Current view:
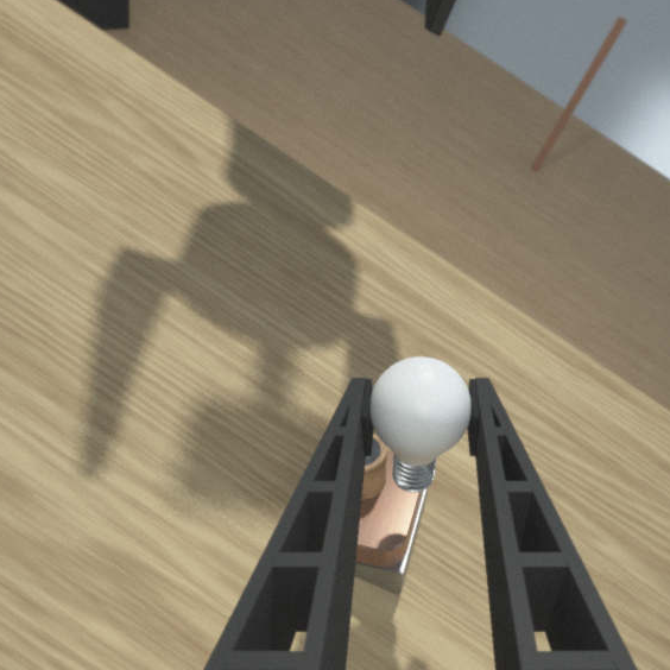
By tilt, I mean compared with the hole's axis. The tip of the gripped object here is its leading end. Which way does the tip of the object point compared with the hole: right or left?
Left
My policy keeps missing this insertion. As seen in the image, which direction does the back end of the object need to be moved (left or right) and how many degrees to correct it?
Left, 2 degrees
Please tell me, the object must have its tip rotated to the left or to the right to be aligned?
To the right.
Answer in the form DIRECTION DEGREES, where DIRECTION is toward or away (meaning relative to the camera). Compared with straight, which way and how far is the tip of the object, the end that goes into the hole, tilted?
toward 2
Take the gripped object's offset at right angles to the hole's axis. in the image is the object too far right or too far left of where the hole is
too far right
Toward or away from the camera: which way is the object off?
Toward the camera
